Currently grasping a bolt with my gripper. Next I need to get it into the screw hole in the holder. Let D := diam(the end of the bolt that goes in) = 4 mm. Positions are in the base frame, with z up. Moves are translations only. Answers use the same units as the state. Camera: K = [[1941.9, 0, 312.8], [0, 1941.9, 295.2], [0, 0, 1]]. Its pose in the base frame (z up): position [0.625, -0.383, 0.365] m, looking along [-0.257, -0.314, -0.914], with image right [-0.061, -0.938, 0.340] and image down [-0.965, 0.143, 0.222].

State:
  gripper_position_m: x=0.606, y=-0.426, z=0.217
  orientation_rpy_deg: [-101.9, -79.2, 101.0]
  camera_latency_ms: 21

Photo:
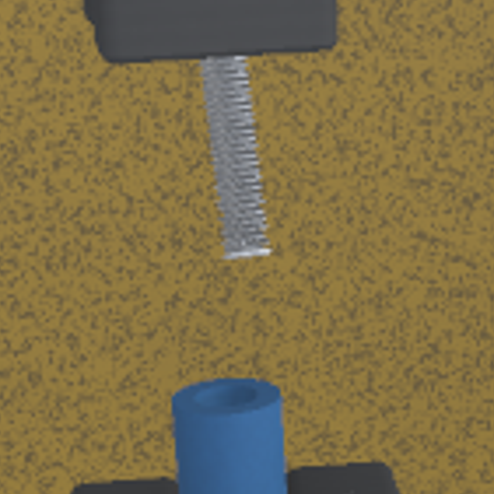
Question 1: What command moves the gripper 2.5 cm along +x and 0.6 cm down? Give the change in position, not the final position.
x=0.025, y=0.000, z=-0.006
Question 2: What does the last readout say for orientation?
[-101.9, -79.2, 101.0]
